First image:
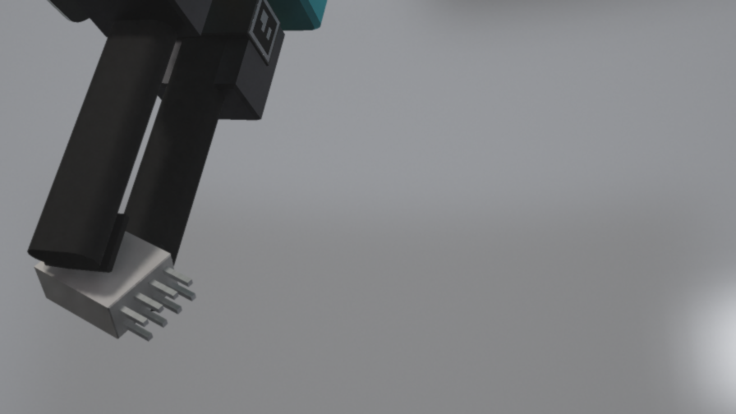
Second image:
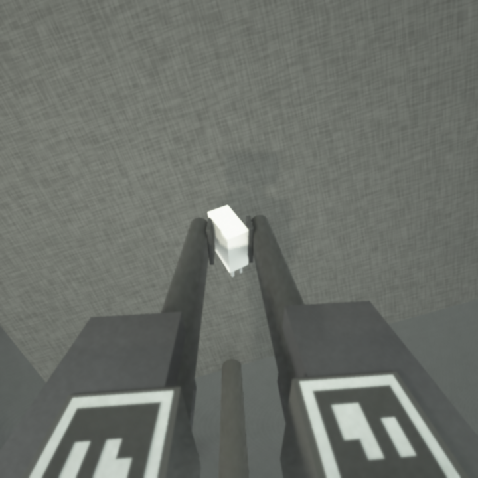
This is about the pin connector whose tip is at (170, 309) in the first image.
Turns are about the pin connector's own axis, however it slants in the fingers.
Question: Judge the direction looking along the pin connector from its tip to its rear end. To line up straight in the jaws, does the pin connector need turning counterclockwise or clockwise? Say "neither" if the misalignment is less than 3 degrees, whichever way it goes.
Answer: Counterclockwise
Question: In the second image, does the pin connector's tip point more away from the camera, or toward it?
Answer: Away
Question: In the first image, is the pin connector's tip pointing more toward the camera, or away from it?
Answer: Toward
